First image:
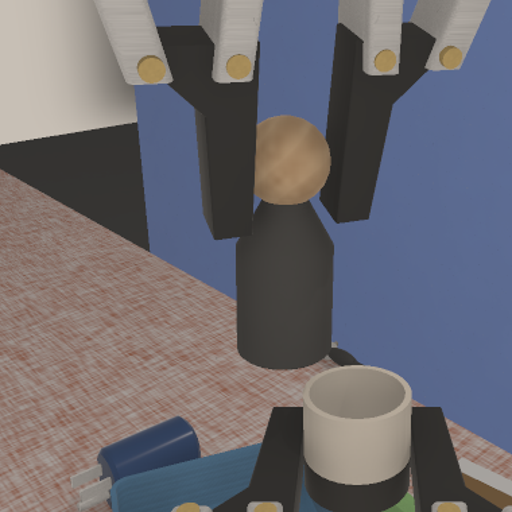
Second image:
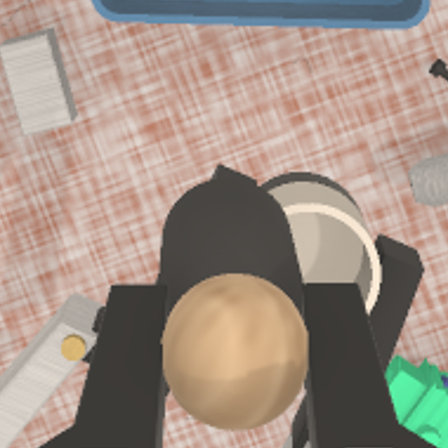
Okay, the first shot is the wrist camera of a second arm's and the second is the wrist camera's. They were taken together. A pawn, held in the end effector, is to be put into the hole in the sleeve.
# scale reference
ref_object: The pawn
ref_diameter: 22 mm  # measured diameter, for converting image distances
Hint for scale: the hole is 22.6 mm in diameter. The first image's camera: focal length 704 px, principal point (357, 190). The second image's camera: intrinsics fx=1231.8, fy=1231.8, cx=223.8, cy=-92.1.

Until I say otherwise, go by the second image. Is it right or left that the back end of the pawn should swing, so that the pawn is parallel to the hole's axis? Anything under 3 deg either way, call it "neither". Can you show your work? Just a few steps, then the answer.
Leading end at (226, 240)
50 mm back along its center line: (236, 367)
If it were straight, that would be at (227, 355)
The difference has a component of 7.1 px right
At about 7.77 px/mm, that's 7.1 / 7.77 = 0.9 mm
Its back end leans asin(0.9 / 50) = 1° that way, so its leading end points left
Final answer: neither
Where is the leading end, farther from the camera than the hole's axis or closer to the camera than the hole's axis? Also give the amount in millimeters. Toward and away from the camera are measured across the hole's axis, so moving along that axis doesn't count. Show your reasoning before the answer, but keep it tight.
The second image: leading end at (226, 240), hole at (308, 274)
The first image: leading end at (284, 347), hole at (357, 391)
Let g be the gap along the axis, d the offset away from the second image's camera, and s the offset to the right in the second image
s ≈ -13.4 mm
In the second image it looks -8.2 mm out along the axis: 0.32 g + 0.94 d + 0.09 s = -8.2
In the first image it looks 10.1 mm out along the axis: 0.86 g - 0.44 d + 0.26 s = 10.1
Solving: g = 10.2 mm, d = -10.9 mm
Final answer: 10.9 mm closer
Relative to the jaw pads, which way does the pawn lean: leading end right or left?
Left
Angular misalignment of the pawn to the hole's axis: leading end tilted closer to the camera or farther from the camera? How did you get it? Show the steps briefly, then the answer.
If it were straight, the pawn would be seen about 17° from end-on
It's seen about 18° from end-on
Its back end leans 18 - 17 = 1° farther from the camera, so its leading end points closer to the camera
Final answer: Closer
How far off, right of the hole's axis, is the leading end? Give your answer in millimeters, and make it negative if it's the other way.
-13.4
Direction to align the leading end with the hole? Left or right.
Right
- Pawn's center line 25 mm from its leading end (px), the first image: (285, 246)
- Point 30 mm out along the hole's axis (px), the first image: (357, 271)
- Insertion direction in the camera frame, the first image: [0.00, 0.97, 0.25]
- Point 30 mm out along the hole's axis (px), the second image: (322, 337)
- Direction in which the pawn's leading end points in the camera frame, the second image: [-0.02, -0.06, 1.00]
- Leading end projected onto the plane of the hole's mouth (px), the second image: (226, 223)
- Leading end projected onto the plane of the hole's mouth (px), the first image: (285, 386)
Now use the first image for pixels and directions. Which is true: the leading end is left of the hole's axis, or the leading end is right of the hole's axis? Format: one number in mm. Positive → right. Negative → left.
-16.9
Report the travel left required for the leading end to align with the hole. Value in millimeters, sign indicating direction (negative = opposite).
-16.9
